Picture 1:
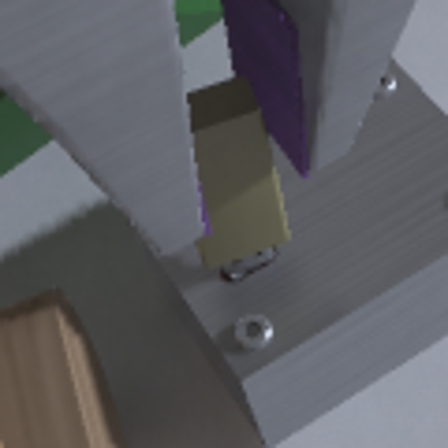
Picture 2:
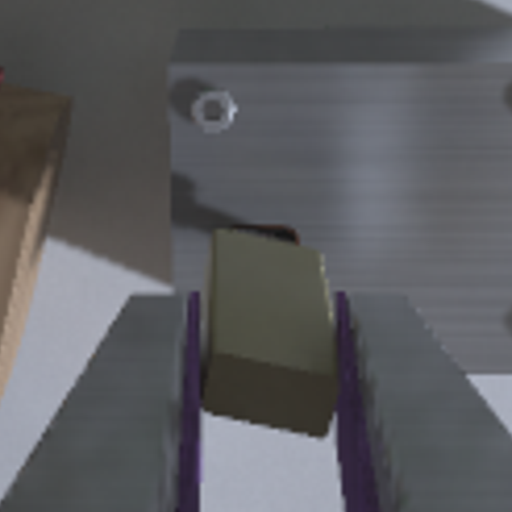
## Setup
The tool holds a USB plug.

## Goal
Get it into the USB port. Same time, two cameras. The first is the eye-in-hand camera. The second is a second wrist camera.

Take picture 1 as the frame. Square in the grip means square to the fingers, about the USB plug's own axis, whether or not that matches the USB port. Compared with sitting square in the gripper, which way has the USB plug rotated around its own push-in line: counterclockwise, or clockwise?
It has rotated clockwise, by 12 degrees.
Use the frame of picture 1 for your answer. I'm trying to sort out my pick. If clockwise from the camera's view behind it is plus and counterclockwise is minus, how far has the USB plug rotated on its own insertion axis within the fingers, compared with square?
12°
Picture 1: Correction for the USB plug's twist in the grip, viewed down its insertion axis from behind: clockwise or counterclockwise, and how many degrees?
Counterclockwise 12°
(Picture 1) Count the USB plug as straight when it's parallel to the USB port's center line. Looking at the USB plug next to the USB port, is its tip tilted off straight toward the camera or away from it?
Its tip is tilted off away from the camera.
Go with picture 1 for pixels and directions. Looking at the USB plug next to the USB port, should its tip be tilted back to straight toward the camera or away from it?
Its tip should be tilted back toward the camera.
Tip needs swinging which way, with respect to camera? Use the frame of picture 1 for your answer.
Toward the camera.
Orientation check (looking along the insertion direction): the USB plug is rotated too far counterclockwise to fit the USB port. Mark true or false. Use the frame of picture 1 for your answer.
False
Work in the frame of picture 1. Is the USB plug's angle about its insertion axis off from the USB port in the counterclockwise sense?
No.
